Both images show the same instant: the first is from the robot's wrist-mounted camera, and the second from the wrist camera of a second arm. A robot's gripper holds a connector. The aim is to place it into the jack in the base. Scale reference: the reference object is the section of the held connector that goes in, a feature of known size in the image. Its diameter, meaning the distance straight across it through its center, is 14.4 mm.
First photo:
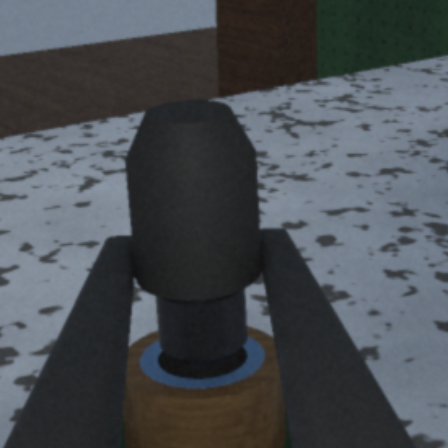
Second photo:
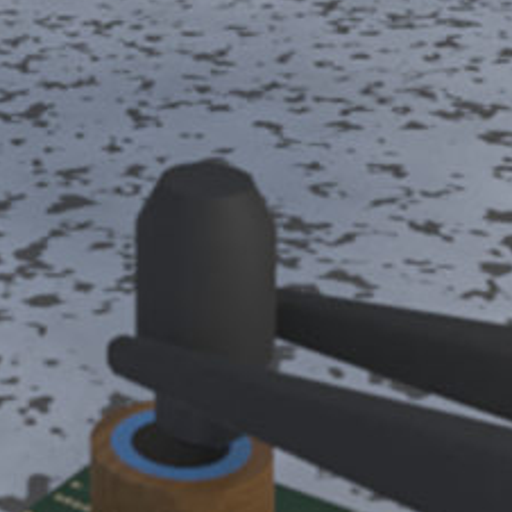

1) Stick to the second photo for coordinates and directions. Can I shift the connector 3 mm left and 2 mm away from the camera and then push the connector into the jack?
Not yet. Swing the connector's top 2 degrees away from the camera, pivoting on its bottom. Then make that move, and push it straight in.
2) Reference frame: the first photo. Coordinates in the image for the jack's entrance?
(202, 357)
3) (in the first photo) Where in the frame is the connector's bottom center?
(204, 350)
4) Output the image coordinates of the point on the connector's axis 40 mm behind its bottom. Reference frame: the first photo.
(188, 115)
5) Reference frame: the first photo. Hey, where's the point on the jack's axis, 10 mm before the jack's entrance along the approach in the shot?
(200, 302)
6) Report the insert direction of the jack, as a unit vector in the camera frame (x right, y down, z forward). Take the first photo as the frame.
[0.01, 0.96, 0.28]
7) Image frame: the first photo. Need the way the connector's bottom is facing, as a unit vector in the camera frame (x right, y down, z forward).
[0.03, 0.95, 0.31]
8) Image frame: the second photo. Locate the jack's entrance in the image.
(180, 442)
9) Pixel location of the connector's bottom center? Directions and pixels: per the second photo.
(202, 430)
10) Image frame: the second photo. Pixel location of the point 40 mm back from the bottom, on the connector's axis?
(206, 183)
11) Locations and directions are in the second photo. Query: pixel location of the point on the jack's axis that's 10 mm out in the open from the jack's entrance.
(180, 382)
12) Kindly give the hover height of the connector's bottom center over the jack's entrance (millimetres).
3 mm
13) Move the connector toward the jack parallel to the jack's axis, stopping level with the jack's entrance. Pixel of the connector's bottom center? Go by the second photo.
(202, 449)
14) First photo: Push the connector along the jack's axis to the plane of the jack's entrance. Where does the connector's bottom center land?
(205, 367)
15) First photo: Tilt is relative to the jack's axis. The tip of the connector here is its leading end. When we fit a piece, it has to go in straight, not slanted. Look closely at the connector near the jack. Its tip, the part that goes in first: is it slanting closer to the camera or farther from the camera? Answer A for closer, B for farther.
B
